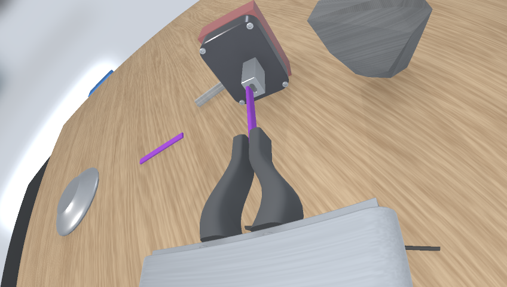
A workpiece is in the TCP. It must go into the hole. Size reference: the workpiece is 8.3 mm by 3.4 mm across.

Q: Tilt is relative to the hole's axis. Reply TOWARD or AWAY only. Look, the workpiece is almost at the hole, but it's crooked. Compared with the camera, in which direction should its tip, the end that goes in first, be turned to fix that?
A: TOWARD
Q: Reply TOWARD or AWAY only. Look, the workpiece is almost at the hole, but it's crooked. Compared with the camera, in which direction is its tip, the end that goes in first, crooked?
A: AWAY
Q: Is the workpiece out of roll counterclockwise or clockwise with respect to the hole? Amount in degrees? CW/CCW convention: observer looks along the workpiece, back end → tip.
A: Can't tell exactly from this view: probably between 17° clockwise and 12° counterclockwise. A closer look or another angle would help.
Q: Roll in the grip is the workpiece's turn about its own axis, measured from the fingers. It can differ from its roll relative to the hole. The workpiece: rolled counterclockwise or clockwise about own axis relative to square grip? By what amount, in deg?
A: Unclear from this view: probably between 22° clockwise and 6° counterclockwise. A closer look or another angle would help.
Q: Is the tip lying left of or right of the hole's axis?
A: Left
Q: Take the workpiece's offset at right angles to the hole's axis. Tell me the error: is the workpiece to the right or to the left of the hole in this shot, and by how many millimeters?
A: To the left, 3.1 millimeters
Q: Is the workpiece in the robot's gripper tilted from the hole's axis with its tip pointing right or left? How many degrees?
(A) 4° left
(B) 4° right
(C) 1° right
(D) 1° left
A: A
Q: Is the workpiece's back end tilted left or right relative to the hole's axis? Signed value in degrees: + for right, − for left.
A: 4
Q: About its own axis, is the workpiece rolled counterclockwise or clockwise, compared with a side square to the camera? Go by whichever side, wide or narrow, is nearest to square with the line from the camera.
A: Counterclockwise
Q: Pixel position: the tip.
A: [249, 89]
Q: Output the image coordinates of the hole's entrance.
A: [253, 88]
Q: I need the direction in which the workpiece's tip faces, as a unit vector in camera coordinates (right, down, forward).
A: [-0.05, -0.70, 0.71]
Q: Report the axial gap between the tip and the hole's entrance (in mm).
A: 3.2 mm
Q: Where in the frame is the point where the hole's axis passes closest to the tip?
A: [253, 90]
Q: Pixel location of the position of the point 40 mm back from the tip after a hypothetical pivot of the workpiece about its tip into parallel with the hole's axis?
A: [247, 124]
